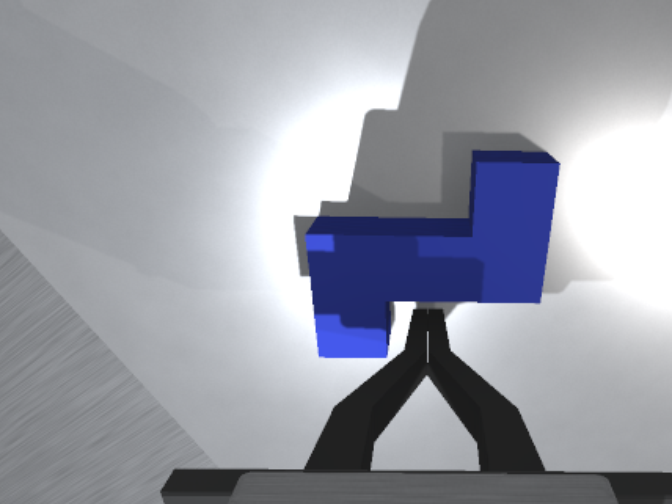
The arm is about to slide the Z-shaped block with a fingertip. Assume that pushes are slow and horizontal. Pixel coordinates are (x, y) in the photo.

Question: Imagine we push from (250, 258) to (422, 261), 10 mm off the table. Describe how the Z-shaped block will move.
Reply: It slides along with almost no turn.
